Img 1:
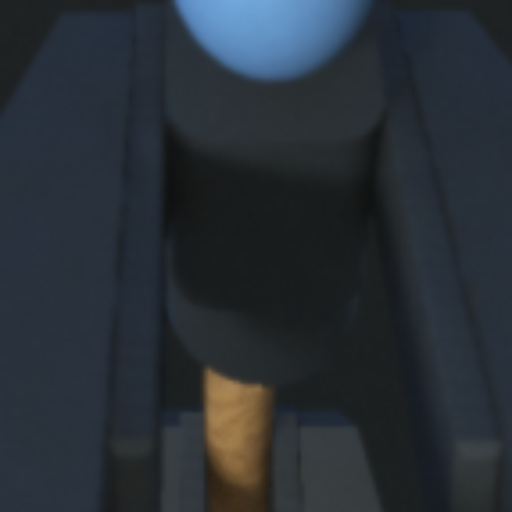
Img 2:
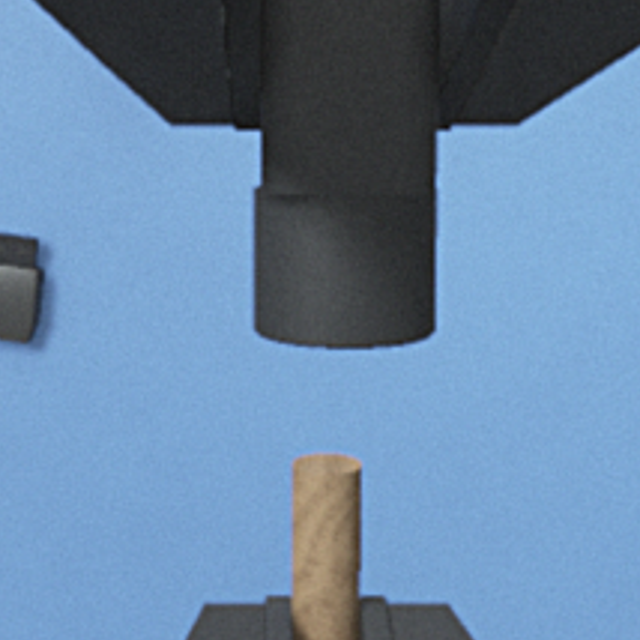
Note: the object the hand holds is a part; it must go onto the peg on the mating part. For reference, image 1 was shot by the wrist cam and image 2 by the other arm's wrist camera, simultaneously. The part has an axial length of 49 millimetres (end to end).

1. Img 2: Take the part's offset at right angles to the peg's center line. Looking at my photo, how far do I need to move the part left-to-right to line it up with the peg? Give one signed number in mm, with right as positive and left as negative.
-1 mm
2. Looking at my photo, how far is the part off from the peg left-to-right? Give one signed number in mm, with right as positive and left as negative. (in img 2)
+1 mm
